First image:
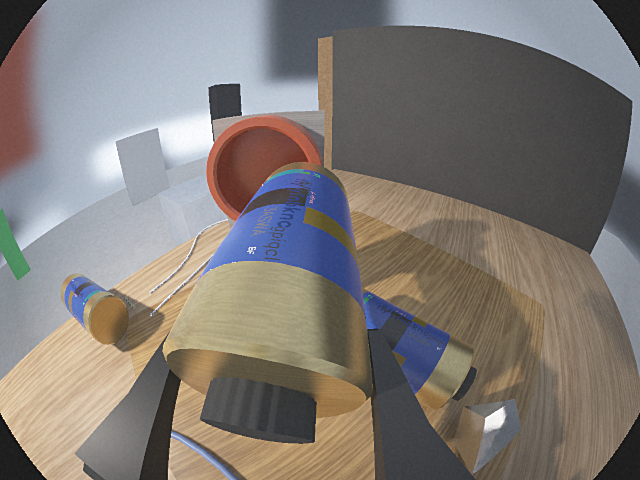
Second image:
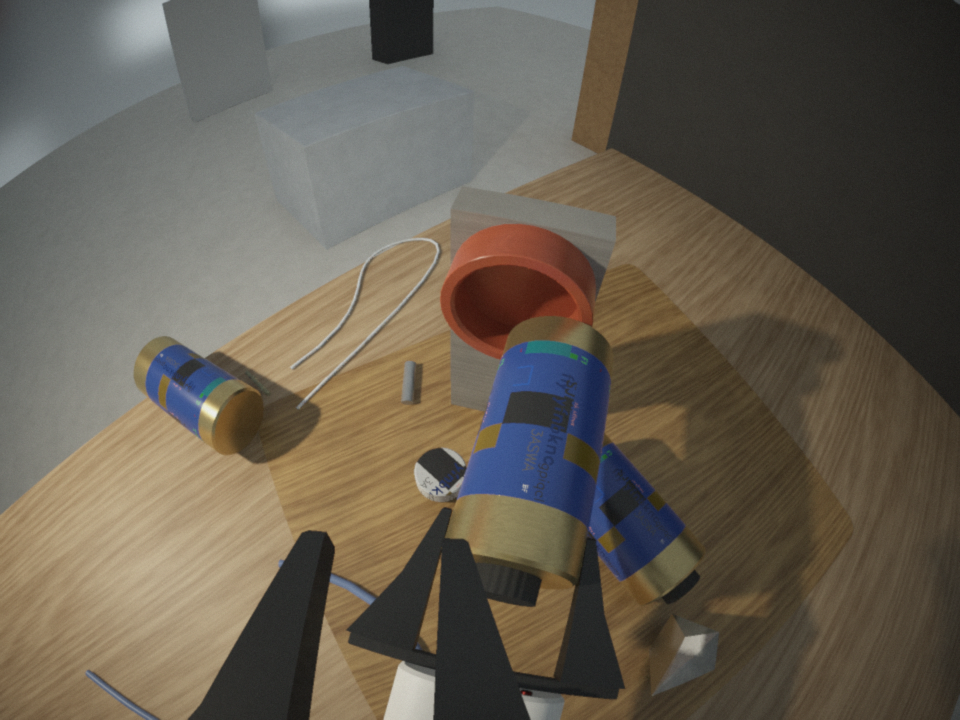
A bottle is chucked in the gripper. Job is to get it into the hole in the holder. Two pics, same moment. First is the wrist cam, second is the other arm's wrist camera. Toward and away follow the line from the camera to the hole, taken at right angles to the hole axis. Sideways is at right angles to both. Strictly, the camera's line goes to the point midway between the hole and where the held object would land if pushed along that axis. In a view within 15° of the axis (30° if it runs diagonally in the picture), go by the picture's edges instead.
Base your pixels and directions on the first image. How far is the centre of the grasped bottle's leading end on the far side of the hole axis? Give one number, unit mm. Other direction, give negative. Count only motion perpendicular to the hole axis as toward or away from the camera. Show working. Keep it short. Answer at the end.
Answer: The first image: leading end at (303, 204), hole at (261, 178)
The second image: leading end at (560, 351), hole at (514, 316)
Let g be the gap along the axis, d the offset away from the first image's camera, and s the offset to the right in the first image
s ≈ 34.6 mm
In the first image it looks -3.5 mm out along the axis: 0.39 g + 0.89 d - 0.26 s = -3.5
In the second image it looks 13.1 mm out along the axis: 0.74 g + 0.62 d + 0.25 s = 13.1
Solving: g = 1.3 mm, d = 5.6 mm
Final answer: 5.6
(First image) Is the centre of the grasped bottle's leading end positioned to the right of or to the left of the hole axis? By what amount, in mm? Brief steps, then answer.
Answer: Leading end at (303, 204), hole at (261, 178)
Gap along the axis ≈ 1.3 mm
Pushed straight in, it lands at (303, 203)
Its miss has a component of 49.3 px right
Scale that way ≈ 1.42 px/mm
Offset = 49.3 / 1.42 = 34.7 mm
Final answer: Right, 34.7 mm
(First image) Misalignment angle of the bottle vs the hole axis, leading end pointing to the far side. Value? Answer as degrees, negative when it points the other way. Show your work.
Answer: If it were straight, the bottle would be seen about 25° from end-on
It's seen about 26° from end-on
Its rear end leans 26 - 25 = 1° to the far side, so its leading end points to the near side
Final answer: -1
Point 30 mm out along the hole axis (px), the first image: (248, 194)
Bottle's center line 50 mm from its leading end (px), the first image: (293, 244)
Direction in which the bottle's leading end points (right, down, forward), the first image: [0.04, -0.56, 0.83]
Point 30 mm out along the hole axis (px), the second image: (504, 359)
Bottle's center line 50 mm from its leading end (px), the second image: (543, 426)
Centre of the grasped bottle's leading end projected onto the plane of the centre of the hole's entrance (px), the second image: (560, 349)
